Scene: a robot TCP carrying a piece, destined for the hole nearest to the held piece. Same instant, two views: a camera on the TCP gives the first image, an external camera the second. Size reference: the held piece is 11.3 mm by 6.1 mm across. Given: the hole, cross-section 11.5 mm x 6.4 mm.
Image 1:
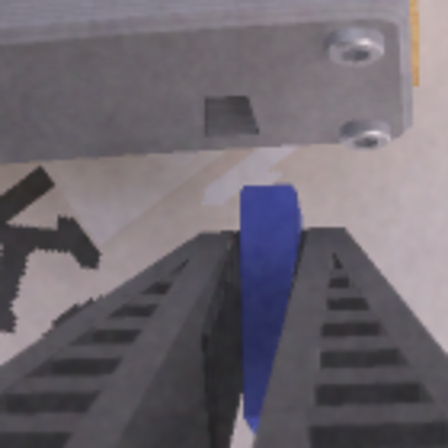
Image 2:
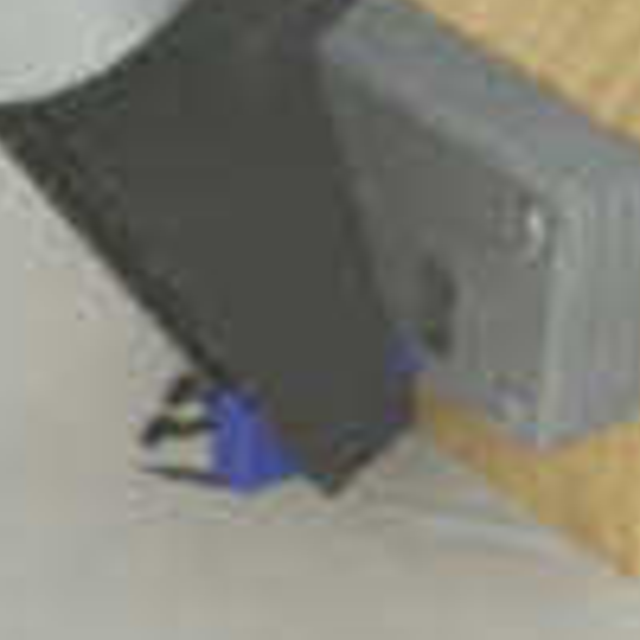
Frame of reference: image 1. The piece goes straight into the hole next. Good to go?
Not yet. Shift the piece 5.0 mm left and 5.0 mm toward the camera. Then guide it straight in.
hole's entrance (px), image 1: [225, 117]
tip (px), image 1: [271, 199]
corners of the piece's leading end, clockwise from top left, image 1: [243, 185], [292, 182], [298, 212], [252, 214]
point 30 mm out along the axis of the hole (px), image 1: [228, 385]
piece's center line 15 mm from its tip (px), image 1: [274, 329]
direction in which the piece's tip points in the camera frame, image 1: [-0.03, -0.97, 0.23]
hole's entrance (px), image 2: [434, 306]
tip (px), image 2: [402, 382]
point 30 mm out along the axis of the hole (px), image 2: [234, 375]
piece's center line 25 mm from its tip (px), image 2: [234, 441]
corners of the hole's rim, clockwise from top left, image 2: [421, 252], [456, 276], [447, 360], [413, 337]
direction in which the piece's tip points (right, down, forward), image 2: [0.80, -0.21, 0.56]
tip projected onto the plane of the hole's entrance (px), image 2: [454, 364]
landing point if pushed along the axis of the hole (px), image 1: [270, 132]
